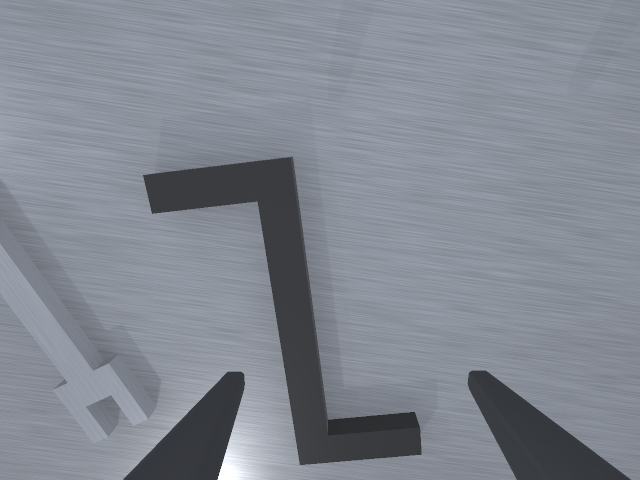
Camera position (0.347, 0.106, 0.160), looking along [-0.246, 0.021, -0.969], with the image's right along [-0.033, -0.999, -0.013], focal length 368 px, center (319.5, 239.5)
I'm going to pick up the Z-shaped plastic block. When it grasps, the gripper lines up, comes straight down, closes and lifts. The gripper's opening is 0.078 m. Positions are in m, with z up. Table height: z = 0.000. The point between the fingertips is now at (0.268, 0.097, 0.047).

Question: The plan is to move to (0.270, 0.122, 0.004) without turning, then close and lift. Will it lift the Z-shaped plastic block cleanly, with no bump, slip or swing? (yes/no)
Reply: yes
